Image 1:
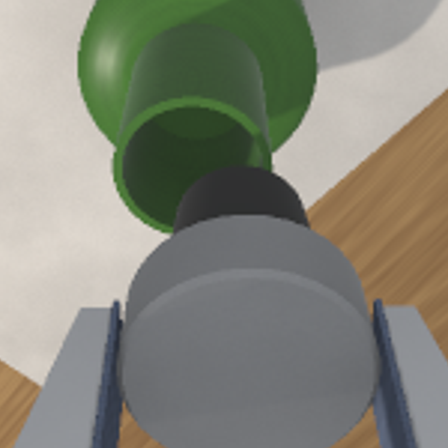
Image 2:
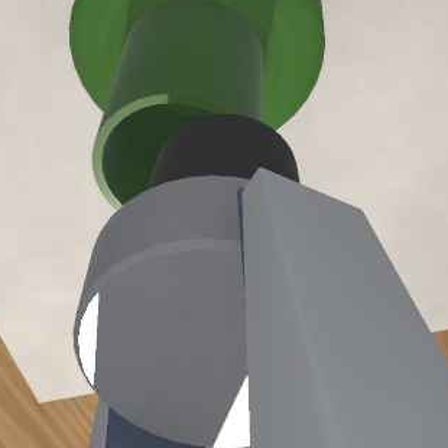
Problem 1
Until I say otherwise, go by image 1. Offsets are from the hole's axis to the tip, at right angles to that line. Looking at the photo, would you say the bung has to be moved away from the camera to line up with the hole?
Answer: No
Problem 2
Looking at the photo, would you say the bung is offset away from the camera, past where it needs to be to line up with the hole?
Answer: Yes
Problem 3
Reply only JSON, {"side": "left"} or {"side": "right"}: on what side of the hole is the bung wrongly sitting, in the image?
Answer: {"side": "right"}
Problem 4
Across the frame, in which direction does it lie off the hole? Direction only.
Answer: right
